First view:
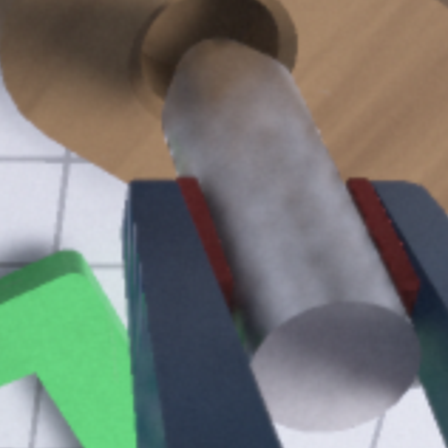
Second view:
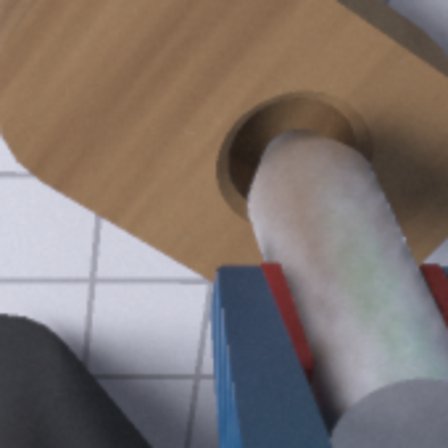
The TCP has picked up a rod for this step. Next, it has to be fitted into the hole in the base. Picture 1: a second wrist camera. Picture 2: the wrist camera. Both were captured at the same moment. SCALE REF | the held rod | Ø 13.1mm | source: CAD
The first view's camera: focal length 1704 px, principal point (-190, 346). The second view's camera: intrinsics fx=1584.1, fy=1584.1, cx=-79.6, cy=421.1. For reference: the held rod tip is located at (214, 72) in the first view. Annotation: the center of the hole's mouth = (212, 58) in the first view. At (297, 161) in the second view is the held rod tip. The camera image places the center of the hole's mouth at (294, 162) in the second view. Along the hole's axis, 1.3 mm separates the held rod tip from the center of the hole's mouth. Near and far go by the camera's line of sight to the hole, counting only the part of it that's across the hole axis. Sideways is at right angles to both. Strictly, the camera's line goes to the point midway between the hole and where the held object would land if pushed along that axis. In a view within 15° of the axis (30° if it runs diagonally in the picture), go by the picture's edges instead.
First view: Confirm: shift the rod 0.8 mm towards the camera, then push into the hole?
Yes. It's already straight, so go ahead.
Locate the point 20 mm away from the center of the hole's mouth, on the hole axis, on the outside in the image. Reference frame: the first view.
(255, 163)
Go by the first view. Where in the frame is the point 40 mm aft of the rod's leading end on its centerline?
(310, 310)
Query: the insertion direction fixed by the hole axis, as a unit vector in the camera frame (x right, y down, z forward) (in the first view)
[-0.01, -0.61, 0.79]
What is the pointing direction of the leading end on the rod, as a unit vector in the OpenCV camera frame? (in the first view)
[-0.01, -0.61, 0.79]
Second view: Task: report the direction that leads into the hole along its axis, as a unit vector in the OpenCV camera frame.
[-0.01, -0.61, 0.79]
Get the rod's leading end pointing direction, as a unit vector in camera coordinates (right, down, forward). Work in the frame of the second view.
[-0.01, -0.62, 0.79]
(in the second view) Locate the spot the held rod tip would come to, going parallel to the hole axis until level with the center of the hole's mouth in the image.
(295, 155)
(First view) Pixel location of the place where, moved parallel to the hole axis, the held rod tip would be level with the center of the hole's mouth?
(211, 66)
